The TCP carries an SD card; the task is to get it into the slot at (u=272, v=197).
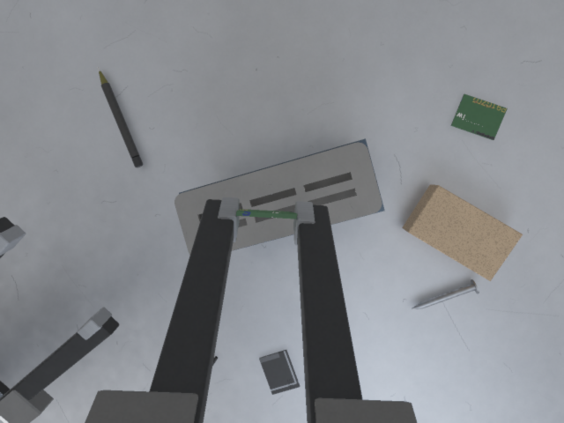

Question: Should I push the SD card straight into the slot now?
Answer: No. Tilt the SD card's rear end 9° left and 3° toward the bottom of the picture, pivoting on its leading end. Roll it 19° counterclockwise, as seen from its rear end. Shift the SD card 1.8 mm left and 5.8 mm toward the top of the picture. Then slide it straight in.
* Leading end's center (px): [266, 212]
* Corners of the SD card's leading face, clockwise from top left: [241, 208], [292, 211], [292, 216], [241, 213]
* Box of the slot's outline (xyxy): [249, 187, 296, 207]
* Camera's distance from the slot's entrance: 22.2 cm
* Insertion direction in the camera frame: [0.13, -0.08, 0.99]
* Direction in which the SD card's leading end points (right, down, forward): [-0.04, -0.03, 1.00]
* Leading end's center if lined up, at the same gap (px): [263, 200]
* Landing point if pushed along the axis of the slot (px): [276, 208]
